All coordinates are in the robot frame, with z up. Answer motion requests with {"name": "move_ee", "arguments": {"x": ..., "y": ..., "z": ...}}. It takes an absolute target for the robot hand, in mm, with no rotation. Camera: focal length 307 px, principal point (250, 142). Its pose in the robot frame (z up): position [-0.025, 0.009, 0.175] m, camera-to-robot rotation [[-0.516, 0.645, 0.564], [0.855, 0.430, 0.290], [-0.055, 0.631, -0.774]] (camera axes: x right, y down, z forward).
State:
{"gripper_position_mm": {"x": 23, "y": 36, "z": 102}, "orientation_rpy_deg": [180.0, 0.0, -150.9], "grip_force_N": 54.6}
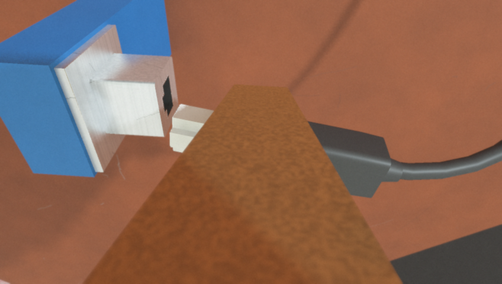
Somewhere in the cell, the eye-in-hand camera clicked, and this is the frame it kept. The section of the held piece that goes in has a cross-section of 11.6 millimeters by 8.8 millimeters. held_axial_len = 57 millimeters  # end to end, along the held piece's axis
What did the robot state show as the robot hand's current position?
{"x": 23, "y": 36, "z": 102}

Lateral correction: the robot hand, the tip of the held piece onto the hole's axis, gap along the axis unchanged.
{"name": "move_ee", "arguments": {"x": 27, "y": 38, "z": 78}}
